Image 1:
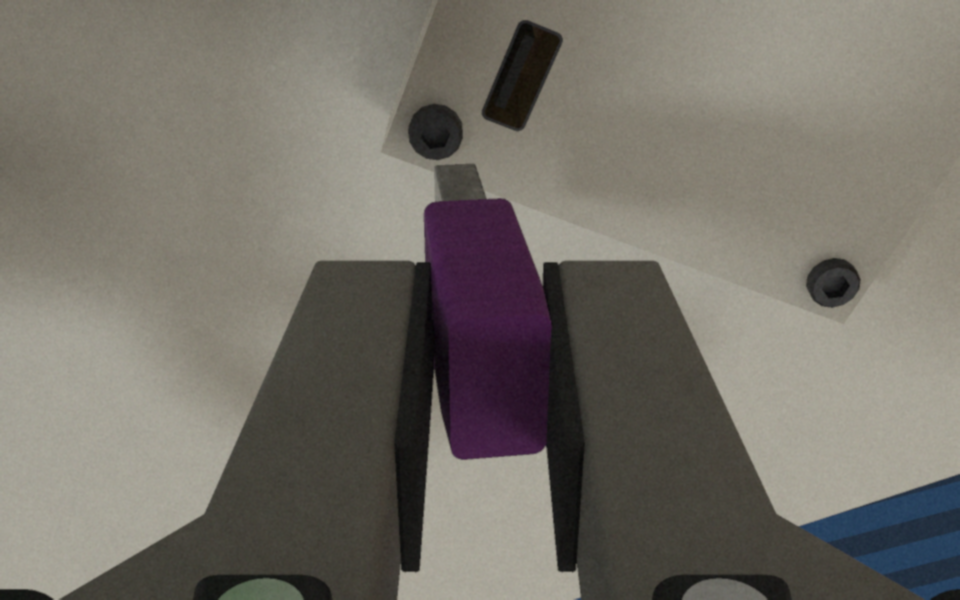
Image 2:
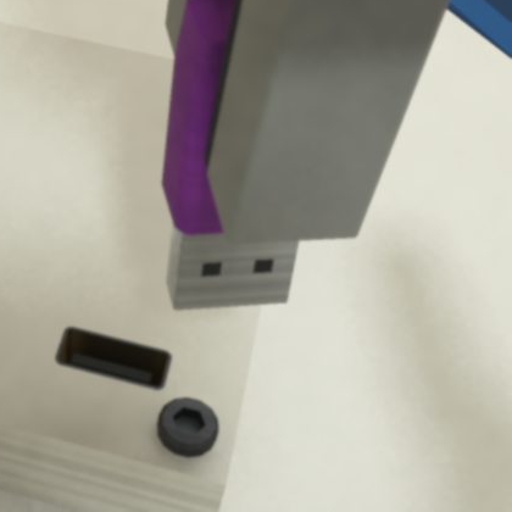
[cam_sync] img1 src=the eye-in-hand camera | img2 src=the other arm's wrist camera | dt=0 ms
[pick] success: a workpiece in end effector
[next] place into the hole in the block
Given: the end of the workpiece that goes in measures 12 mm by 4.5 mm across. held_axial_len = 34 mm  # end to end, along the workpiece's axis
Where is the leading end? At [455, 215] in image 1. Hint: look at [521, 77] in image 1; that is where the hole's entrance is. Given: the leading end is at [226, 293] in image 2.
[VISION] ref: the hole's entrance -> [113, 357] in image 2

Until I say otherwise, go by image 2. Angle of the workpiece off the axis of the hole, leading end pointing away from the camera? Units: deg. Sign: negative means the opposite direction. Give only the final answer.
-7
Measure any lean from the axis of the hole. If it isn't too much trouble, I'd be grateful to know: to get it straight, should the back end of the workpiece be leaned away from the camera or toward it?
Toward
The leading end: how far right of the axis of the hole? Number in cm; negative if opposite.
+1.09
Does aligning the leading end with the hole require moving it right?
no
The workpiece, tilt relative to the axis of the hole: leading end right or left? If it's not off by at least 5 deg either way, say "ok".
ok
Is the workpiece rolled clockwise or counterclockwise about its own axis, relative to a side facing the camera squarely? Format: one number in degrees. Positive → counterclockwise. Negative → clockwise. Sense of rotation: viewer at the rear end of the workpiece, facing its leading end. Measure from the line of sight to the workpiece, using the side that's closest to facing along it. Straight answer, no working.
+19
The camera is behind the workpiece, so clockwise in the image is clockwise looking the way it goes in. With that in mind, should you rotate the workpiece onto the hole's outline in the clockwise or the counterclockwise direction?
Rotate it in the clockwise direction.
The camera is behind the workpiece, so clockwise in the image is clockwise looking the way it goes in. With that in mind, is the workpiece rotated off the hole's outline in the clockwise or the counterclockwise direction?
It's rotated off in the counterclockwise direction.
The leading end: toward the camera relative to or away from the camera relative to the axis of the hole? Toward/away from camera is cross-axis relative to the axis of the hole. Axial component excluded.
toward
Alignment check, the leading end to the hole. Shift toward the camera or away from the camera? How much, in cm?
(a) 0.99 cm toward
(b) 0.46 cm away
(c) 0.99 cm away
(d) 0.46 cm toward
b
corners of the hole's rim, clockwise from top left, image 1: [522, 21], [561, 37], [520, 129], [482, 115]
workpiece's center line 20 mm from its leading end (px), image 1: [478, 304]
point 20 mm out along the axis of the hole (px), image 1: [528, 134]
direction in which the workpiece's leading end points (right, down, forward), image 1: [-0.13, -0.49, 0.87]
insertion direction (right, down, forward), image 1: [0.00, -0.50, 0.87]
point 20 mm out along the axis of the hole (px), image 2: [129, 248]
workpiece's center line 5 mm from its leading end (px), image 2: [231, 257]
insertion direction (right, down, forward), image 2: [-0.04, 0.71, 0.70]
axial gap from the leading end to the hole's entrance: 2.12 cm
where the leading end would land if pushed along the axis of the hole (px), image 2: [198, 408]
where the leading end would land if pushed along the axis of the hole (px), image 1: [459, 144]
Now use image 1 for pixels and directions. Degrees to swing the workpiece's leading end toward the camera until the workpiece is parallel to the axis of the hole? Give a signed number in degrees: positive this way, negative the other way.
0
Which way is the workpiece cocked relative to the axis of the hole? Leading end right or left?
left
